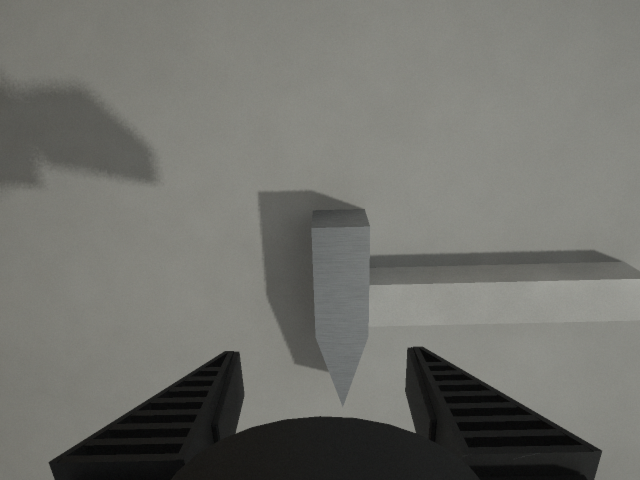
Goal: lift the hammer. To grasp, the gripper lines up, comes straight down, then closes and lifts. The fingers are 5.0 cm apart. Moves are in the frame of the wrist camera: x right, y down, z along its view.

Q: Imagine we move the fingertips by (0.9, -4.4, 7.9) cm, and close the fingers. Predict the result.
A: It's held firmly, and lifts cleanly.

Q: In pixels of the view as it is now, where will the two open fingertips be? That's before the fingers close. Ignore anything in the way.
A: (289, 233) and (390, 230)

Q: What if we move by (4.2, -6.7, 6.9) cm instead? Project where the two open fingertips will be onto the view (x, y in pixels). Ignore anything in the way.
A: (359, 184) and (466, 181)

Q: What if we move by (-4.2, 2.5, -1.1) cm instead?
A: (86, 473) and (264, 470)

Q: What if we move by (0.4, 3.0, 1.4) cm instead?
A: (262, 448) and (410, 445)

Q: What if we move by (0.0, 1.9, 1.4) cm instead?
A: (250, 415) and (398, 412)
